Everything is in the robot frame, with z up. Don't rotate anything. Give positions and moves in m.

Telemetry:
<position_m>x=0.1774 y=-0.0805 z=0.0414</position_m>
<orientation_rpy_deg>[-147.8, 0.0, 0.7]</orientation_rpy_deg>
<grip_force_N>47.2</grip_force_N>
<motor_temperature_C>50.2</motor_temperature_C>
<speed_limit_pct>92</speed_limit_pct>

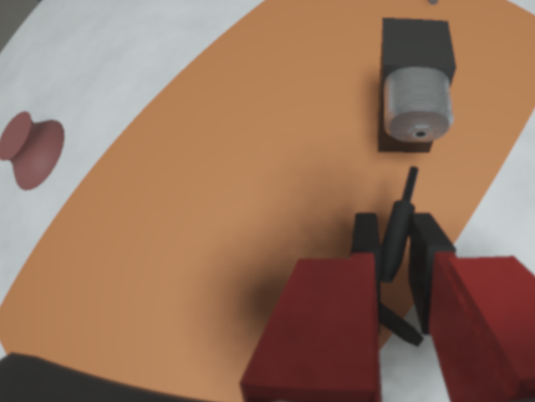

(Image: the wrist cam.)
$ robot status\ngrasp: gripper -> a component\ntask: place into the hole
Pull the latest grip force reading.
47.2 N
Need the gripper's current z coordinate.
0.0414
